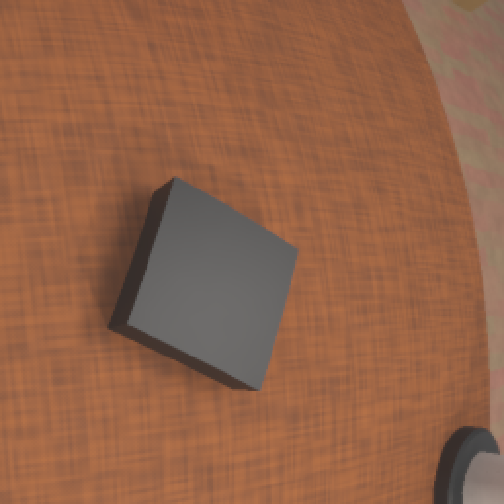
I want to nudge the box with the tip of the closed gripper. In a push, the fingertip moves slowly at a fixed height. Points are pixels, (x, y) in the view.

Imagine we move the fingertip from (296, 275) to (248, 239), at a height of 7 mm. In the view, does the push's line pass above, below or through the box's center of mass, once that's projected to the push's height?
Above it

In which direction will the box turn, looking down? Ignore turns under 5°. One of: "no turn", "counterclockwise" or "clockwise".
counterclockwise
